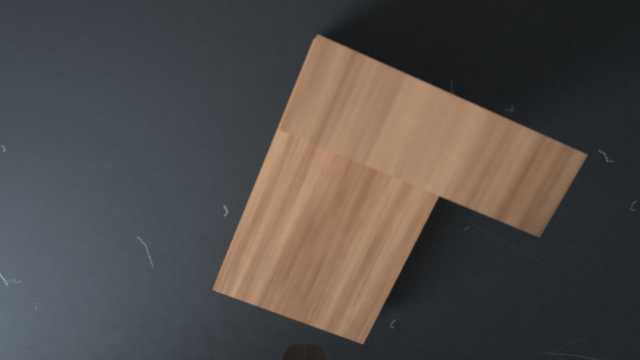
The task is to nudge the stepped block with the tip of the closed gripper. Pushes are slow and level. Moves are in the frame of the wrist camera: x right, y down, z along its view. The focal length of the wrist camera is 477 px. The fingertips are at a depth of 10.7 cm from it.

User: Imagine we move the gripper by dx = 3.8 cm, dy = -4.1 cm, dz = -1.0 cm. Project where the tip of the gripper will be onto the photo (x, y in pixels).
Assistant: [491, 169]

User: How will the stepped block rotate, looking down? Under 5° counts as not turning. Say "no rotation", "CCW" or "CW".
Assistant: CCW

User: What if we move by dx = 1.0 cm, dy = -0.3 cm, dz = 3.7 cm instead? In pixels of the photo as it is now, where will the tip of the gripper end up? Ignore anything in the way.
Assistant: [342, 298]
